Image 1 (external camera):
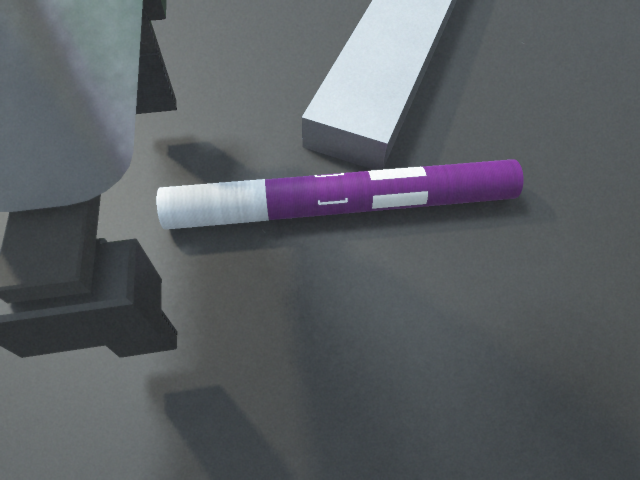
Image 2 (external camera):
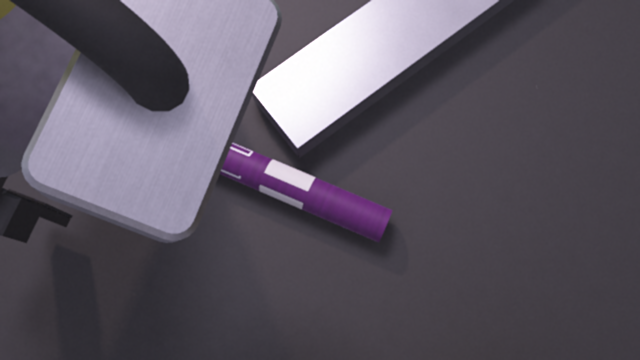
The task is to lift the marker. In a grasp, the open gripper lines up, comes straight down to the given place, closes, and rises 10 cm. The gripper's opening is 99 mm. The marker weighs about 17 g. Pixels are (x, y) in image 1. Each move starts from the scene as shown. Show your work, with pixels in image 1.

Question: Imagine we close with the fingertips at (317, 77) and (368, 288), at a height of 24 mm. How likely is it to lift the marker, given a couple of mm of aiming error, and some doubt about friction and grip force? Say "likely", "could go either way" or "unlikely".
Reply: Way in: clear.
Between the pads: nothing. They close 7 mm short of it.
Answer: unlikely

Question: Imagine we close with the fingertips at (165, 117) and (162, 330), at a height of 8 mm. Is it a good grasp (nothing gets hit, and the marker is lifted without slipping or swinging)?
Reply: Way in: clear.
The fingers overlap it by 9 mm from their tips.
Width at the pads: 16 mm
Once gripped, the pads press on it head-on.
Weight: about 17 g
Center of mass: (342, 193), 66 mm horizontally from the middle of where it's gripped
The pads can hold that.
Answer: Yes

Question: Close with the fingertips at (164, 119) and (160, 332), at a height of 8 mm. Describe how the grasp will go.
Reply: Way in: clear.
The fingers overlap it by 9 mm from their tips.
Width at the pads: 15 mm
Once gripped, the pads press on it head-on.
Weight: about 17 g
Center of mass: (342, 193), 67 mm horizontally from the middle of where it's gripped
The pads can hold that.
Answer: It's held firmly, and lifts cleanly.

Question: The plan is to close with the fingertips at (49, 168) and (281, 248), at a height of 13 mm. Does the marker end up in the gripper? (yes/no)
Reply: Way in: clear.
The fingers overlap it by 4 mm from their tips.
They meet a corner or a slope.
That's too steep for friction to hold.
Answer: no

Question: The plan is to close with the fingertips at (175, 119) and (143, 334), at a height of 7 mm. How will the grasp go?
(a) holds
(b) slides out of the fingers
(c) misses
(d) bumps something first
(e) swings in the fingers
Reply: Way in: clear.
The fingers overlap it by 9 mm from their tips.
Width at the pads: 16 mm
Once gripped, the pads press on it head-on.
Weight: about 17 g
Center of mass: (342, 193), 67 mm horizontally from the middle of where it's gripped
The pads can hold that.
Answer: a
